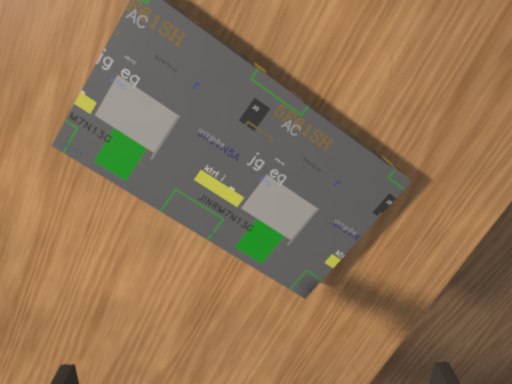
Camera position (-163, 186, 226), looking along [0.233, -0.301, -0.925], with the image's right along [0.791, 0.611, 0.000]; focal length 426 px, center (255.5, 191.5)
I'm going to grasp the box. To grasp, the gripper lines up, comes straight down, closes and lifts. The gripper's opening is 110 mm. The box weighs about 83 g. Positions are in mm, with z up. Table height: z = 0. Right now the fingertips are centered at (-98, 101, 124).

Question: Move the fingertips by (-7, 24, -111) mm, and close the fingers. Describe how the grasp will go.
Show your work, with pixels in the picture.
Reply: Open fingertips: (169, 186) and (373, 184)
Their height above the table: 13 mm
Way in: a finger hits the box at (379, 206).
Answer: A finger hits the box on the way in.

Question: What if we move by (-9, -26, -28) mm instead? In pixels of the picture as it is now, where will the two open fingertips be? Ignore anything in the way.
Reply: (56, 357) and (337, 355)
